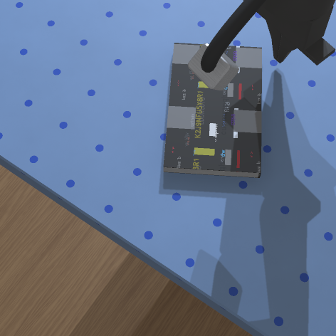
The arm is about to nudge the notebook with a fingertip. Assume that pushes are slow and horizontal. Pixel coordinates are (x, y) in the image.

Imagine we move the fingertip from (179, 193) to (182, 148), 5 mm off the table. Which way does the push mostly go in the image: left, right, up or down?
up

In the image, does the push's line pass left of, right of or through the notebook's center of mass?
Left of it

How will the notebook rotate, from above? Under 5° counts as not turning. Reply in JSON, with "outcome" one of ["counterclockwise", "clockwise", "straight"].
{"outcome": "clockwise"}
